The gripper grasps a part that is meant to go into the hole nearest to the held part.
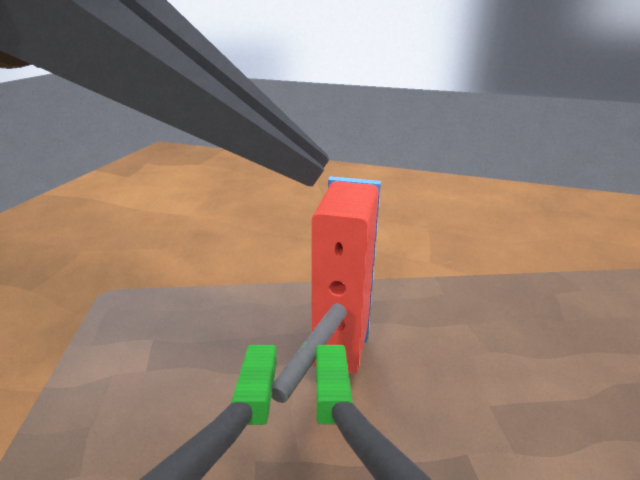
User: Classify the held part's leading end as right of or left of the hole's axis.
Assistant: Right
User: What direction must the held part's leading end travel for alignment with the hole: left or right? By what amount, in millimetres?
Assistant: 3.4 mm left
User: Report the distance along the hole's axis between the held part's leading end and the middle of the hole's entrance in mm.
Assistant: 11.9 mm
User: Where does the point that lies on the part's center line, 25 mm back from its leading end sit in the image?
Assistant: (313, 345)
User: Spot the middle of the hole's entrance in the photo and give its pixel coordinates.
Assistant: (337, 288)
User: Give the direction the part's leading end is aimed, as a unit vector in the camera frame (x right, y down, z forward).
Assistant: [0.41, -0.37, 0.83]
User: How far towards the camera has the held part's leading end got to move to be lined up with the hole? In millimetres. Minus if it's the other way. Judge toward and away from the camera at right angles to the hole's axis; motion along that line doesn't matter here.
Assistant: 1.1
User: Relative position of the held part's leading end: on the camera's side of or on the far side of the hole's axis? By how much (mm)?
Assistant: 1.1 mm to the far side
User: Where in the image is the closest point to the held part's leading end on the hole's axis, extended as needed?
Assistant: (331, 305)
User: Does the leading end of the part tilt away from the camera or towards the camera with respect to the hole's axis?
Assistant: Away
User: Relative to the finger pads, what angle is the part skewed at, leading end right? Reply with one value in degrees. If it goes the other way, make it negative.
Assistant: 24.3
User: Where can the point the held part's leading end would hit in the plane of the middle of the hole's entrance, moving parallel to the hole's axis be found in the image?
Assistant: (344, 293)
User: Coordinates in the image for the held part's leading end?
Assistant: (339, 310)
